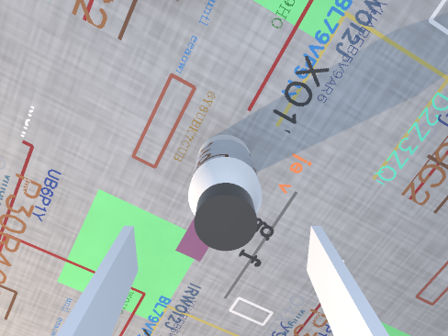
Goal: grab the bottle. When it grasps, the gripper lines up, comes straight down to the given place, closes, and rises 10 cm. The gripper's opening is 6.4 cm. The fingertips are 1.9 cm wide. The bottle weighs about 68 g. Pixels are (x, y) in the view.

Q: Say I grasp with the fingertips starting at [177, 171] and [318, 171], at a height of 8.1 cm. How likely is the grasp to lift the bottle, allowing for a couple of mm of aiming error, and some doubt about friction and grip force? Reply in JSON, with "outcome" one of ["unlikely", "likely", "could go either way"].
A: {"outcome": "unlikely"}
